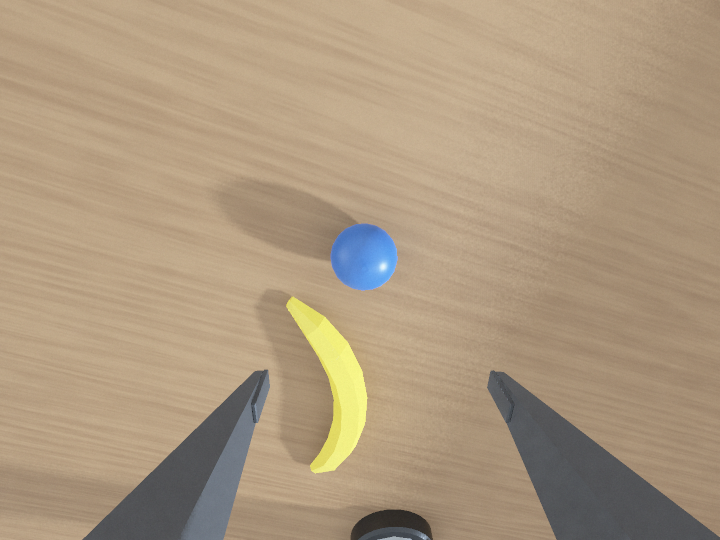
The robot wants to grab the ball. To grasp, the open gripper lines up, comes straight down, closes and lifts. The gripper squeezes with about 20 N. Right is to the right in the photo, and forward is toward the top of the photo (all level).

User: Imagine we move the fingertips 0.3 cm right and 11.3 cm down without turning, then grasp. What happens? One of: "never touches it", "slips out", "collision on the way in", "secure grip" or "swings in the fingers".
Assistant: secure grip

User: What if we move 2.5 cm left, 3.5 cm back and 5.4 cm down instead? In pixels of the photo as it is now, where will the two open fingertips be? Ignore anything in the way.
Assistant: [252, 363] and [393, 363]

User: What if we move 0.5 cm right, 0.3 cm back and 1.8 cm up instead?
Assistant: [273, 425] and [526, 425]

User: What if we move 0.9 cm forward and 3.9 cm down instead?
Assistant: [288, 300] and [458, 302]

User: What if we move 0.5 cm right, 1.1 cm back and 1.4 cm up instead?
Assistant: [277, 438] and [514, 437]

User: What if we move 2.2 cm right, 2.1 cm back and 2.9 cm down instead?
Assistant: [339, 371] and [506, 372]

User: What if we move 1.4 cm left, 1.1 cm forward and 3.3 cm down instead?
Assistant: [250, 304] and [428, 306]

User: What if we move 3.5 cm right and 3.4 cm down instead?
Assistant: [369, 324] and [538, 325]
